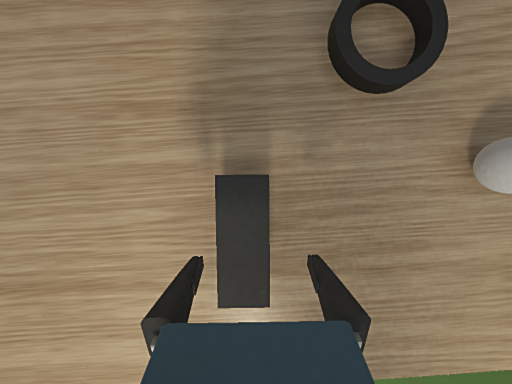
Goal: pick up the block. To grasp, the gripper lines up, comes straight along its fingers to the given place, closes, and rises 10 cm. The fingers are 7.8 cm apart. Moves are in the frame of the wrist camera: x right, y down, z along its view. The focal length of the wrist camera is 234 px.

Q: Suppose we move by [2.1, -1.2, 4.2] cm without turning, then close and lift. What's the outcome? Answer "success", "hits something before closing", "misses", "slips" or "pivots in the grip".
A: hits something before closing

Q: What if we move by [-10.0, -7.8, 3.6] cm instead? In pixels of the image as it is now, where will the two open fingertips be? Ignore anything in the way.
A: [102, 163] and [188, 162]

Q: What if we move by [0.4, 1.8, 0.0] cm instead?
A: [208, 285] and [312, 283]

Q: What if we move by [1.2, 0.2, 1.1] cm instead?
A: [222, 259] and [319, 258]

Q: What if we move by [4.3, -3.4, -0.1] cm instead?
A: [260, 216] and [364, 214]
